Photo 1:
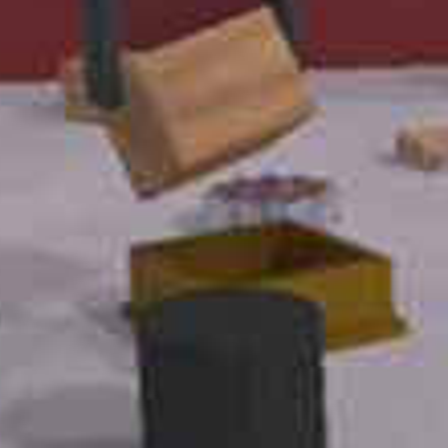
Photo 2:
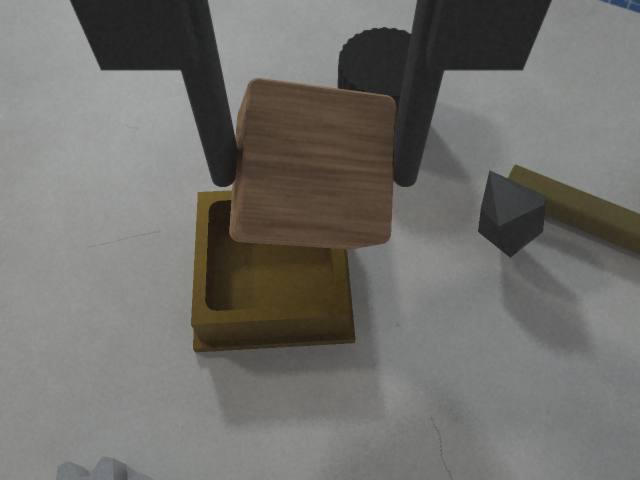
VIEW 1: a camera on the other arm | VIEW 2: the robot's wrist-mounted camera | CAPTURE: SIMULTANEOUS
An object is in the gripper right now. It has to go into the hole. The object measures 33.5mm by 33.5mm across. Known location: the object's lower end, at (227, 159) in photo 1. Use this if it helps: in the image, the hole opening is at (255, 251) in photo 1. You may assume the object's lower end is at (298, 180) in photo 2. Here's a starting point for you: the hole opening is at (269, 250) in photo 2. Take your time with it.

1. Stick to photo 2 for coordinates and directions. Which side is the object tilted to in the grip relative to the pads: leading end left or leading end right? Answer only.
left

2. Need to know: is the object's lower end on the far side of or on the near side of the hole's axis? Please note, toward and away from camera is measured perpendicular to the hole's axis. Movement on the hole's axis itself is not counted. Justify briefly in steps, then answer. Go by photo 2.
Photo 2: leading end at (298, 180), hole at (269, 250)
Photo 1: leading end at (227, 159), hole at (255, 251)
Let g be the gap along the axis, d the offset away from photo 2's camera, and s the offset to the right in photo 2
s ≈ 9.9 mm
In photo 2 it looks 16.3 mm out along the axis: 0.48 g + 0.88 d - 0.06 s = 16.3
In photo 1 it looks 19.3 mm out along the axis: 0.96 g - 0.23 d - 0.15 s = 19.3
Solving: g = 23.2 mm, d = 6.5 mm
Answer: far side

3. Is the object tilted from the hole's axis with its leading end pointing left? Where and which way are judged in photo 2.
yes

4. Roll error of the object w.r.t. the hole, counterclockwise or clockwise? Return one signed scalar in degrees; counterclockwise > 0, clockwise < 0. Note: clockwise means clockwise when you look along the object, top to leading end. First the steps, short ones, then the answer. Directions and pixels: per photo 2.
Across its leading end, its midline runs from (295, 243) to (302, 118)
Matched to the hole, that would run from (299, 243) to (298, 118)
So it's rolled about 3° clockwise
Answer: -3

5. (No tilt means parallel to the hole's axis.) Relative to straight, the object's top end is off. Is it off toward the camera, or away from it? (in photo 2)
toward

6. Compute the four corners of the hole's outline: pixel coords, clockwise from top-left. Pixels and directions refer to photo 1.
(147, 246), (283, 222), (368, 256), (222, 286)

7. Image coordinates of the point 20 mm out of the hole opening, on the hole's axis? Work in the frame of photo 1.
(250, 161)

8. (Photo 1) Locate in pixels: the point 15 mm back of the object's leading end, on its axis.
(196, 95)

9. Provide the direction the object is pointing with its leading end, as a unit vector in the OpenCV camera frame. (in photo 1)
[0.42, 0.88, -0.20]

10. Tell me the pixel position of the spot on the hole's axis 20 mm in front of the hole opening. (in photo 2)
(263, 212)

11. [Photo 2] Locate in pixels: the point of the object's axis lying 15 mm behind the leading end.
(312, 169)

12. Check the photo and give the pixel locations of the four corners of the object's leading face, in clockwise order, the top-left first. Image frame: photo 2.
(239, 110), (362, 125), (356, 248), (231, 239)

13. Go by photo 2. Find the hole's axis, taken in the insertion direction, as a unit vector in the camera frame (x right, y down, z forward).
[0.00, 0.49, 0.87]

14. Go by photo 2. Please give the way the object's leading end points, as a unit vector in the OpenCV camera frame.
[-0.24, 0.07, 0.97]

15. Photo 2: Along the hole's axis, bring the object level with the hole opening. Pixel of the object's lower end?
(301, 226)

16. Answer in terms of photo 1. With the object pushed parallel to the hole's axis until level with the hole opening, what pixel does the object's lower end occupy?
(233, 266)

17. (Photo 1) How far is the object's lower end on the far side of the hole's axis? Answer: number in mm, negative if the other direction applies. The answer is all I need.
-10.8

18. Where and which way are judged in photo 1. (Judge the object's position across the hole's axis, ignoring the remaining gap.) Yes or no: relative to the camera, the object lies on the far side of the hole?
No
